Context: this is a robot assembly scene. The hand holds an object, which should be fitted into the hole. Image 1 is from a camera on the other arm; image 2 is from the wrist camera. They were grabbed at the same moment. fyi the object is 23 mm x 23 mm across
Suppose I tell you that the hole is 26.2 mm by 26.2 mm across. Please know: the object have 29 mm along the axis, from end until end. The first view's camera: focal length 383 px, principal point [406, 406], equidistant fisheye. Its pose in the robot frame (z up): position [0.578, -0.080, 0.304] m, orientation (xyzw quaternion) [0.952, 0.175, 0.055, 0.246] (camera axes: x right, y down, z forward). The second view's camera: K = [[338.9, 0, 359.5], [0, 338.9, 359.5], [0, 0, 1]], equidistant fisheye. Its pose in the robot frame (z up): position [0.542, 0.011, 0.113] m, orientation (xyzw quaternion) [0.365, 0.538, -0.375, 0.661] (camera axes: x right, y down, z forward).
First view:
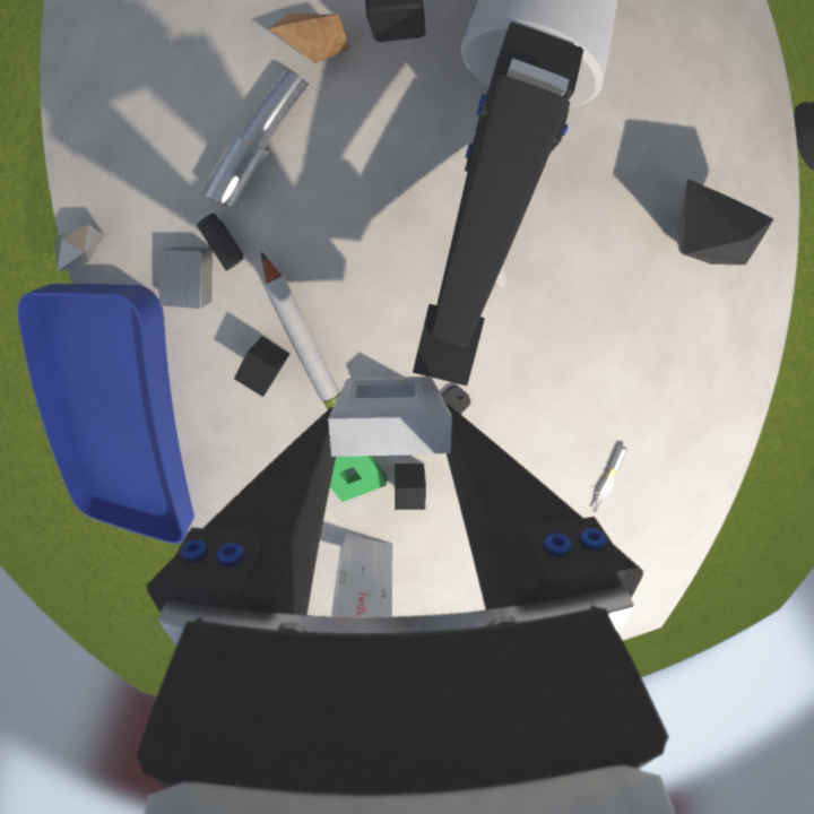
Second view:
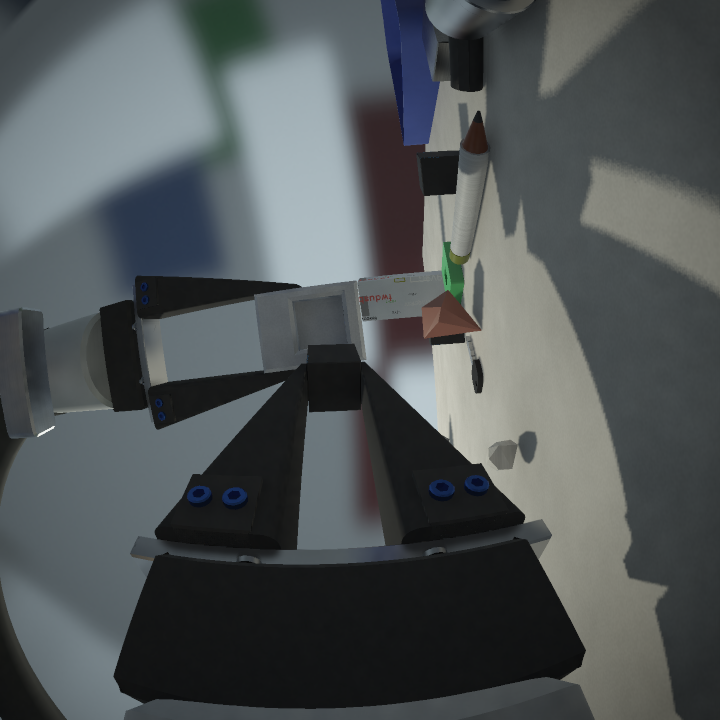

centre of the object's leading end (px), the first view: [438, 375]
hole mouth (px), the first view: [385, 387]
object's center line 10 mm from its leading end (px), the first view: [444, 352]
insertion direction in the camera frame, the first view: [0.01, 0.95, 0.30]
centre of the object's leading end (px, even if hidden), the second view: [331, 366]
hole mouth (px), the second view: [319, 322]
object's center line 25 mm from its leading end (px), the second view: [334, 384]
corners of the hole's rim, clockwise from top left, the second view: [291, 300], [341, 294], [347, 344], [297, 350]
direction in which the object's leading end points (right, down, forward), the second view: [-0.12, -0.31, 0.94]
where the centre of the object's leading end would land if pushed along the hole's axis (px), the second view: [332, 365]
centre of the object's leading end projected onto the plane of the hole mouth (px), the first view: [438, 384]
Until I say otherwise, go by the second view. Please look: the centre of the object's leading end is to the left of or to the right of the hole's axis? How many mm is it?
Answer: right, 6.4 mm
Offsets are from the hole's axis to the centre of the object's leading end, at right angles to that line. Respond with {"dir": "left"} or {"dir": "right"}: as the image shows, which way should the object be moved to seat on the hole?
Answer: {"dir": "left"}
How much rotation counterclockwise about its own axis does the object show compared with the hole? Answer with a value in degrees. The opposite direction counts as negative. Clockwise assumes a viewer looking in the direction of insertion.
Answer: -6
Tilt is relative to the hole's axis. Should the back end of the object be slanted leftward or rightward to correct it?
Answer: It should be slanted leftward.
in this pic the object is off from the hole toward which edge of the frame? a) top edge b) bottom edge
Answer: b
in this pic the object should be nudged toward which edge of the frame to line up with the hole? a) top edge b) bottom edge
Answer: a
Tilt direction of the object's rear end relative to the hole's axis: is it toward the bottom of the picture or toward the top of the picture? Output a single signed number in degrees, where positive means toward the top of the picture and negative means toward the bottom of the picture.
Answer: -13
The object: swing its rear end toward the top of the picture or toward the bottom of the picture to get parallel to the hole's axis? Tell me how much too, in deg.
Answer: up, 13 degrees
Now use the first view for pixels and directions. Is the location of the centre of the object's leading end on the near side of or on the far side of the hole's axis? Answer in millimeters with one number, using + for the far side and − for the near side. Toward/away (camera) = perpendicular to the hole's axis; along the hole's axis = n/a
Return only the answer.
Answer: 5.0
